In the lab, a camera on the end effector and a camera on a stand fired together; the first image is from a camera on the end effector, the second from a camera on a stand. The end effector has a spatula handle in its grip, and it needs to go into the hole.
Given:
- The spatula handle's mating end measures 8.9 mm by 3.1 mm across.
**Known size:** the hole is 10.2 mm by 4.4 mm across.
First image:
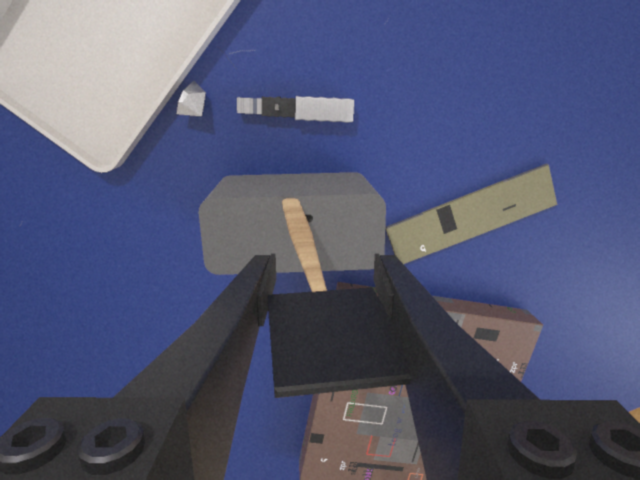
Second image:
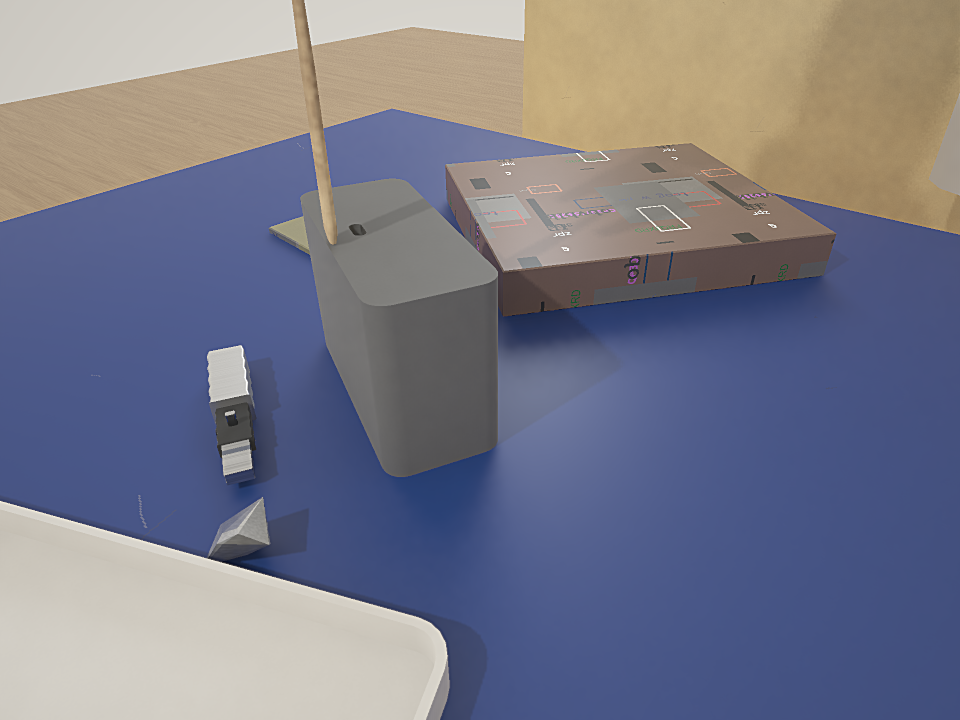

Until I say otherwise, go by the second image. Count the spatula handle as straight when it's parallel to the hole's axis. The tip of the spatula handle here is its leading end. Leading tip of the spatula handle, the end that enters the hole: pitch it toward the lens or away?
Away

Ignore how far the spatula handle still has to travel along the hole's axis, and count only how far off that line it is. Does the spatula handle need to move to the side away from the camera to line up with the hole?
Yes

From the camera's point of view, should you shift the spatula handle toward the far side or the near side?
The far side

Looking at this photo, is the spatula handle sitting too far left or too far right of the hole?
It's sitting too far left.

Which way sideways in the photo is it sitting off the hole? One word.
left

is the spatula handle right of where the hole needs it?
no
